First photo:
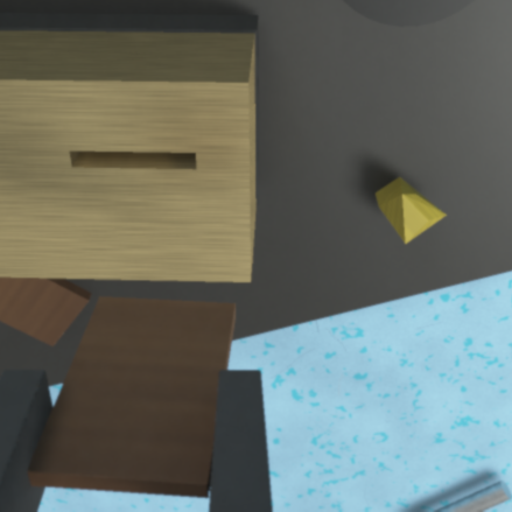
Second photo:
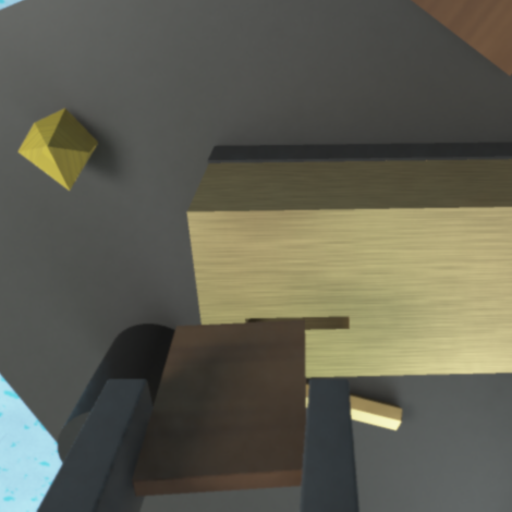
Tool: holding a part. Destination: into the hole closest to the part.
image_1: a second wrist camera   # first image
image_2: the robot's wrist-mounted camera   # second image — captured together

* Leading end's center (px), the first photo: (167, 306)
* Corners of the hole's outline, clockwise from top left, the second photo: (245, 318), (349, 316), (349, 328), (246, 331)
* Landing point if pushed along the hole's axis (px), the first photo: (184, 230)

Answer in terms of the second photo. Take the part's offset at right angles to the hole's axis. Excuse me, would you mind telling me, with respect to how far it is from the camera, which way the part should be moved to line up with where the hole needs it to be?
Farther from the camera

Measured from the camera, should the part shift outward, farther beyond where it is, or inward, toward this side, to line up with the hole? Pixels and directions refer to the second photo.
Outward
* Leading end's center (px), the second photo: (241, 329)
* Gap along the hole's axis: 25.4 mm
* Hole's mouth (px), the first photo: (133, 160)
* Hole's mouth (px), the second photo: (297, 323)

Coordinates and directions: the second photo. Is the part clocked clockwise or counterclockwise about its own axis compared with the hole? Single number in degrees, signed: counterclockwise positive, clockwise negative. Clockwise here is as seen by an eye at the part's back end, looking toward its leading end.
0

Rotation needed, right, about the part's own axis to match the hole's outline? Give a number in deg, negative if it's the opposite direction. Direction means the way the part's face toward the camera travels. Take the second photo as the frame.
0

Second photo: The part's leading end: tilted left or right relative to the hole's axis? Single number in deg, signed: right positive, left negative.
-2

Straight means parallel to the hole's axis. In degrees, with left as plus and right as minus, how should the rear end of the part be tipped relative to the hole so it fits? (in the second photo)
+2°
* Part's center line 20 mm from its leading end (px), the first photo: (145, 386)

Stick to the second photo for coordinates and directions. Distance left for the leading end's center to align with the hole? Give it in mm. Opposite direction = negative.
-13.0

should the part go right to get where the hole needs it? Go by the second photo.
yes
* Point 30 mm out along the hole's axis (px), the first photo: (99, 244)
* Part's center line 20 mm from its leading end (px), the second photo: (232, 398)
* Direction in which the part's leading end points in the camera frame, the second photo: [-0.07, -0.43, 0.90]
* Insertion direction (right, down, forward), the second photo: [-0.03, -0.43, 0.90]
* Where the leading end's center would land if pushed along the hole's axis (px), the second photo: (254, 265)

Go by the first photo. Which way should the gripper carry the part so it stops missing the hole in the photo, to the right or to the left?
It should carry it to the left.

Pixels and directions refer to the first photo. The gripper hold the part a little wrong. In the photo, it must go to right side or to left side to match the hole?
Left side
